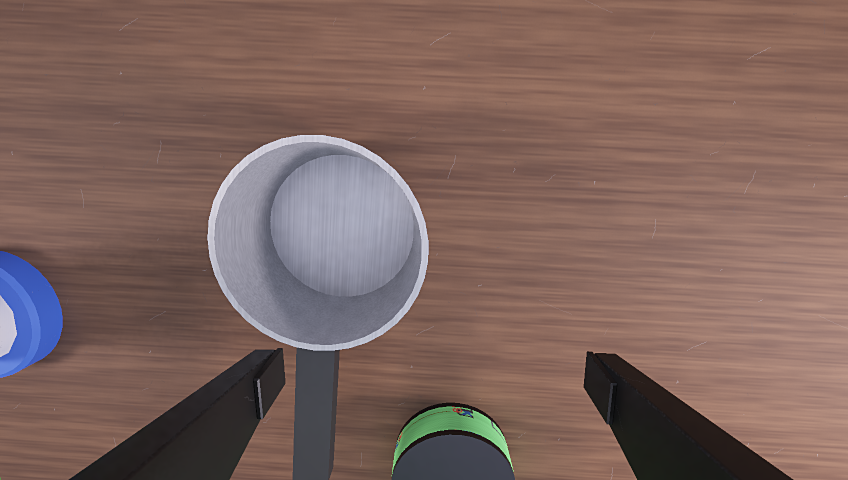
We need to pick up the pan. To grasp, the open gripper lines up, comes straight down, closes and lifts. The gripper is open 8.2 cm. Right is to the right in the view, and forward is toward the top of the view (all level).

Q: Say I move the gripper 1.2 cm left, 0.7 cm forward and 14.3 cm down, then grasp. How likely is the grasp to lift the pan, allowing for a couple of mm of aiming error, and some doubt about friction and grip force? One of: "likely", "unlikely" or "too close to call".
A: likely

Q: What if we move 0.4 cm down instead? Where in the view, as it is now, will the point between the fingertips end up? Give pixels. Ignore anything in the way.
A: [433, 360]

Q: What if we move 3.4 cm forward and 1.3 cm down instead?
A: [434, 236]
